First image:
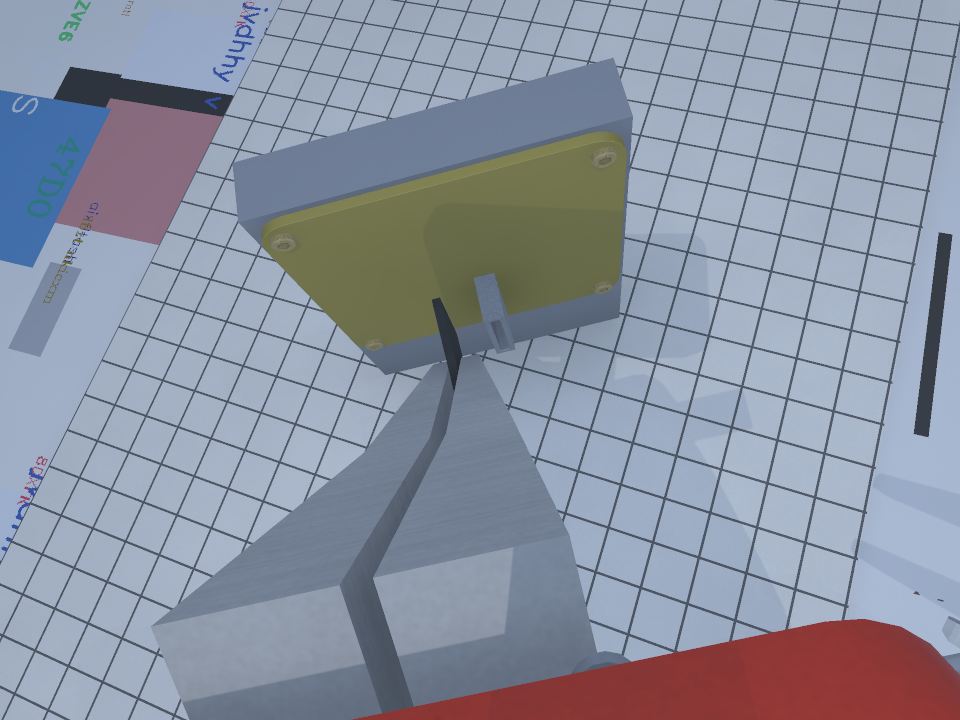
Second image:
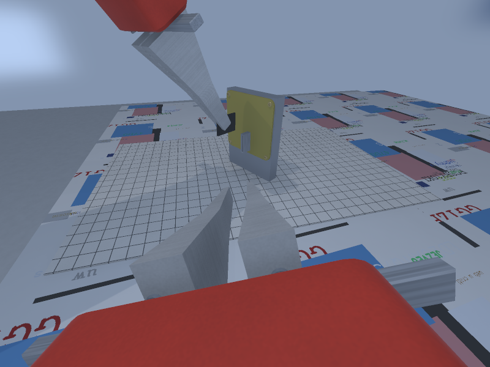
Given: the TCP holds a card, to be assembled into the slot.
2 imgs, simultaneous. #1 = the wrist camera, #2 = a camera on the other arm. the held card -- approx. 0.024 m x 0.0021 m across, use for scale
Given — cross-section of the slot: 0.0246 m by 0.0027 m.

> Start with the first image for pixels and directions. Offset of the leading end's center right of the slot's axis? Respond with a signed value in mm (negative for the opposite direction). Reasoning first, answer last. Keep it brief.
Leading end at (444, 317), slot at (500, 336)
Gap along the axis ≈ 2.6 mm
Pushed straight in, it lands at (442, 308)
Its miss has a component of 50.0 px left
Scale that way ≈ 3.64 px/mm
Offset = 50.0 / 3.64 = 13.7 mm
Answer: -13.7

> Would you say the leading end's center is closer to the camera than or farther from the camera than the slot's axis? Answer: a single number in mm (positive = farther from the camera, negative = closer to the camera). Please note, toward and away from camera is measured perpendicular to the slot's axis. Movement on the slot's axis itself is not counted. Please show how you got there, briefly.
The first image: leading end at (444, 317), slot at (500, 336)
The second image: leading end at (234, 121), slot at (242, 143)
Let g be the gap along the axis, d the offset away from the first image's camera, and s the offset to the right in the first image
s ≈ -13.7 mm
In the first image it looks -8.0 mm out along the axis: 0.93 g + 0.36 d + 0.01 s = -8.0
In the second image it looks -31.1 mm across the axis (down is positive): 0.8 d + 0.6 s = -31.1
Solving: g = 2.6 mm, d = -28.6 mm
Answer: -28.6

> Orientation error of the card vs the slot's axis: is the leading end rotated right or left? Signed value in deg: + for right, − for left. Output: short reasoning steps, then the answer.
Leading end at (444, 317)
10 mm back along its center line: (453, 352)
If it were straight, that would be at (452, 353)
The difference has a component of 1.6 px right
At about 3.99 px/mm, that's 1.6 / 3.99 = 0.4 mm
Its rear end leans asin(0.4 / 10) = 2° that way, so its leading end points left
Answer: -2
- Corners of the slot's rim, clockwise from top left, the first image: (490, 322), (499, 320), (509, 349), (501, 351)
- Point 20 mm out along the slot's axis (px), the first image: (515, 400)
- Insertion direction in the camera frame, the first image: [-0.20, -0.92, 0.34]
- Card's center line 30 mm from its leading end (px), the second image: (218, 126)
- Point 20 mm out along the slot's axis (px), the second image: (231, 147)
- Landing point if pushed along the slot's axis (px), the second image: (236, 121)

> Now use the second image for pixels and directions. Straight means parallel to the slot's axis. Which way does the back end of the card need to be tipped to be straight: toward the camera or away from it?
The back end needs to be tipped away from the camera.

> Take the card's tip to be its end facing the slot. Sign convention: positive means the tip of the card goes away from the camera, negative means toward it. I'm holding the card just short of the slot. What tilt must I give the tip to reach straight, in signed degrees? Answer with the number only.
-2
